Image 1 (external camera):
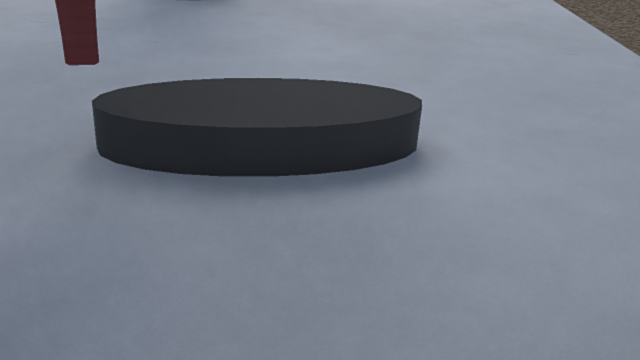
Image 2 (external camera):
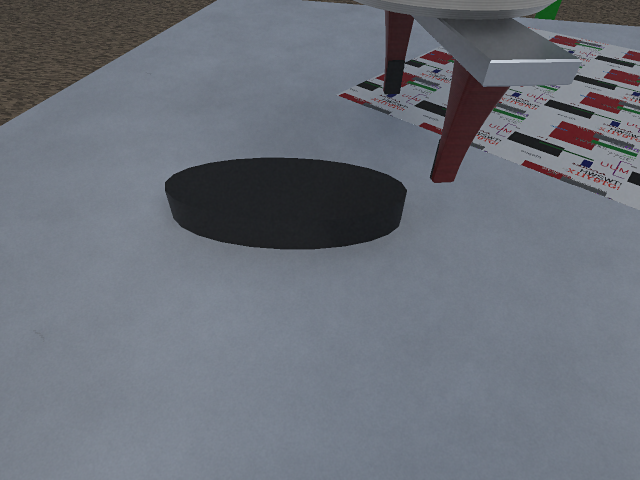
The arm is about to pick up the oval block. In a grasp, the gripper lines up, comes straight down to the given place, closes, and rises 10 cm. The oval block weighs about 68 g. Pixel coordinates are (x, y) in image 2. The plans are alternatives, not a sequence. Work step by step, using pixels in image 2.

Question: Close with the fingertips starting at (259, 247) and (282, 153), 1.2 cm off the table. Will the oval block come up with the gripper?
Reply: Way in: clear.
The fingers overlap it by 0.5 cm from their tips.
Width at the pads: 4.9 cm
Once gripped, the pads press on it head-on.
Weight: about 68 g
Center of mass: (286, 200), 0.6 cm horizontally from the middle of where it's gripped
The pads can hold that.
Answer: Yes

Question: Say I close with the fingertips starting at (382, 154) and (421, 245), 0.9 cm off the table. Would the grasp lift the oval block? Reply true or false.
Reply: Way in: clear.
The fingers overlap it by 0.8 cm from their tips.
They meet a corner or a slope.
That's too steep for friction to hold.
Answer: false

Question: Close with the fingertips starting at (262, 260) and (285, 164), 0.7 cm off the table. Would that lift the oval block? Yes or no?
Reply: Way in: clear.
The fingers overlap it by 1.0 cm from their tips.
Width at the pads: 4.9 cm
Once gripped, the pads press on it head-on.
Weight: about 68 g
Center of mass: (286, 200), 0.5 cm horizontally from the middle of where it's gripped
The pads can hold that.
Answer: Yes

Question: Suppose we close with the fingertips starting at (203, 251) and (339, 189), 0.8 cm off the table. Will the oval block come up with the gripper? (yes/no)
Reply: Way in: a finger hits the oval block at (347, 179).
Answer: no

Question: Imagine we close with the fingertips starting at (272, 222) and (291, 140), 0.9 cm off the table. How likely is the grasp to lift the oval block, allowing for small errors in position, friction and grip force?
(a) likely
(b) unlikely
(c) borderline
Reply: Way in: a finger hits the oval block at (262, 210).
Answer: b

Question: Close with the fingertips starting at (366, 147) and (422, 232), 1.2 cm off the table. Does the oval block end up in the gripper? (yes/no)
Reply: Way in: clear.
The fingers overlap it by 0.5 cm from their tips.
They meet a corner or a slope.
That's too steep for friction to hold.
Answer: no
